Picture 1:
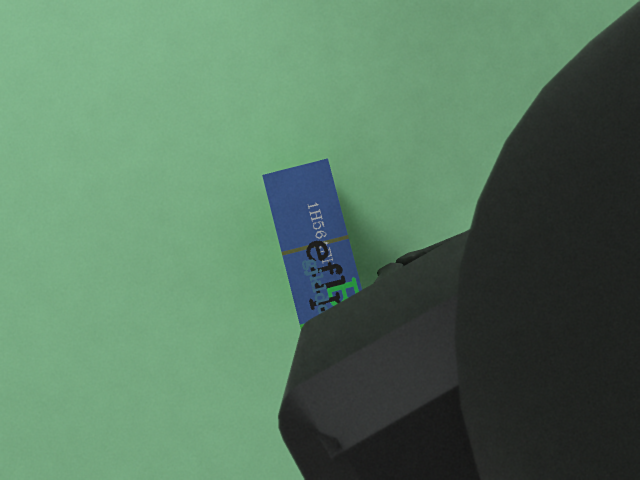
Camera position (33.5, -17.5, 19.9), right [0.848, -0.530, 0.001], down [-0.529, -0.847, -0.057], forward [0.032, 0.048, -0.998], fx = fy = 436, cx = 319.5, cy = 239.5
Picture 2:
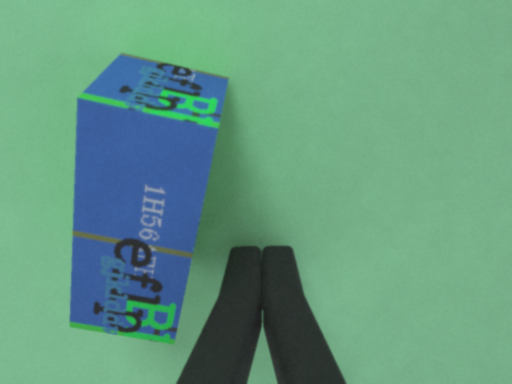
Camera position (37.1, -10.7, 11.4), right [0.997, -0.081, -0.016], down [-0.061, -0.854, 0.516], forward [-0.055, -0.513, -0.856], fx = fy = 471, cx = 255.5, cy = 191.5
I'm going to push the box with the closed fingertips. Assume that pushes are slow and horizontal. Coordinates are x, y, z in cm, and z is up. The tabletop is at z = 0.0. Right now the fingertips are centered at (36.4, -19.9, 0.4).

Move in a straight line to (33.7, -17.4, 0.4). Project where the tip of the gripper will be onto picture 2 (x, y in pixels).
(159, 202)

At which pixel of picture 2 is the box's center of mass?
(148, 203)

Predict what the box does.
It slides, and turns clockwise by about 40° (seen from above).

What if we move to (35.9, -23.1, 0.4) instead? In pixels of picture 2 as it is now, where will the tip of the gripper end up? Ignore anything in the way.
(252, 339)
